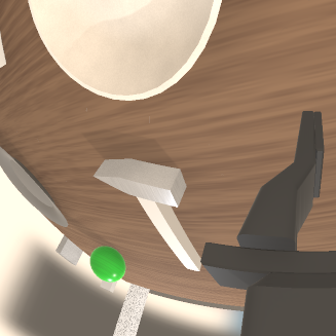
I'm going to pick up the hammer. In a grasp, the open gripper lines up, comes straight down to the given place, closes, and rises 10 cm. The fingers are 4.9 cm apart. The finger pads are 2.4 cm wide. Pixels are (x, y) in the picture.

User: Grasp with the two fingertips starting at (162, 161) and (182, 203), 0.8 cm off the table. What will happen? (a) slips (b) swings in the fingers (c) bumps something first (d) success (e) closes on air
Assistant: d
